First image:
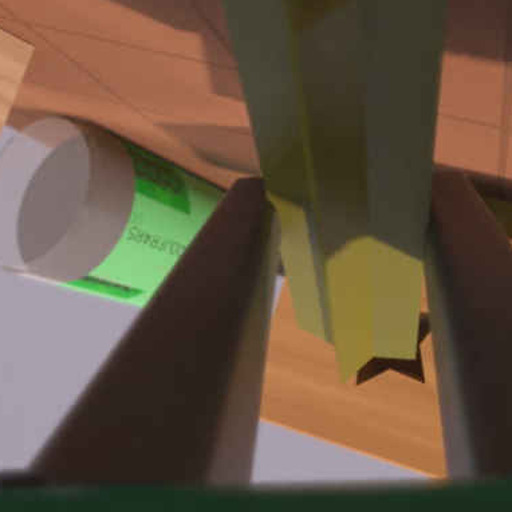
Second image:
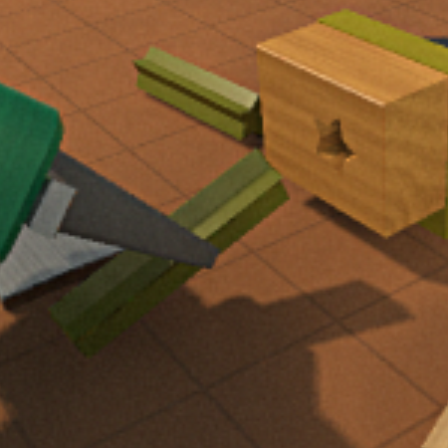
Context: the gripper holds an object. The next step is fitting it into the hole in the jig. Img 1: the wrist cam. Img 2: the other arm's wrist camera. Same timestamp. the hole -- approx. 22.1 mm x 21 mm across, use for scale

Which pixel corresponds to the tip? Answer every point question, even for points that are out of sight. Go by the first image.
x=361, y=327
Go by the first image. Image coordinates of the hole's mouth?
x=388, y=335
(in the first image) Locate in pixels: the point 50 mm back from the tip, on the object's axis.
x=350, y=148
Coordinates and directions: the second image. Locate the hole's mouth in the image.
x=332, y=144
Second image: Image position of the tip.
x=271, y=170
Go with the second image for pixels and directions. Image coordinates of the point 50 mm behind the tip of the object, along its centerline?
x=142, y=271
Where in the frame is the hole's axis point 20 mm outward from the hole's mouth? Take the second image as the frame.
x=284, y=166
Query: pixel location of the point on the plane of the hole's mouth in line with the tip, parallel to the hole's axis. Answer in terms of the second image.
x=332, y=143
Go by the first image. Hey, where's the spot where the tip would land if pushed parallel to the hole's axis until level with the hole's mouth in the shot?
x=388, y=337
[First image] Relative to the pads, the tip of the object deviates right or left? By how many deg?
0.0 degrees
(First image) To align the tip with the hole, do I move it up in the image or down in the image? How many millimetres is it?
0 mm
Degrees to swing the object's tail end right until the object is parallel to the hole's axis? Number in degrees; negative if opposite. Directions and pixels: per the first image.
-9.9
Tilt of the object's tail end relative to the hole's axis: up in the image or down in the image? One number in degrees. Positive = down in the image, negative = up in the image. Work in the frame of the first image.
-18.1
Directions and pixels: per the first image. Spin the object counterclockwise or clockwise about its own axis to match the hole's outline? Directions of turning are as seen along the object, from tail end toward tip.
clockwise
